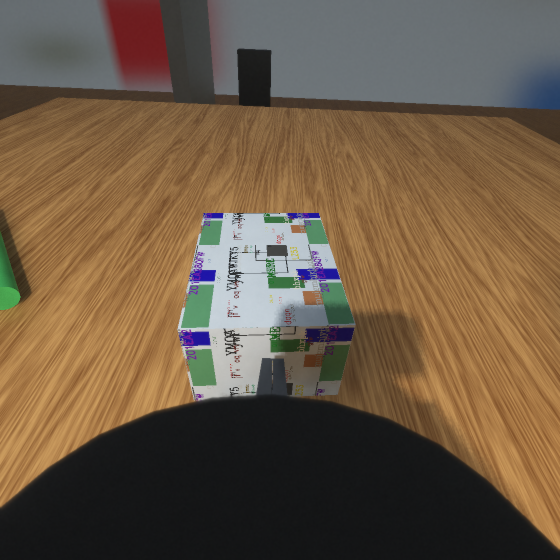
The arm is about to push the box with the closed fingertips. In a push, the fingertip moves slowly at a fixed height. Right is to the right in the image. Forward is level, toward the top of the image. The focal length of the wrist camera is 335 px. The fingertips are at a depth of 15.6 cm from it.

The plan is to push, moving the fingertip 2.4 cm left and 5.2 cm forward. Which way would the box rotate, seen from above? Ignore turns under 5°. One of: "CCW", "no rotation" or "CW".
CW
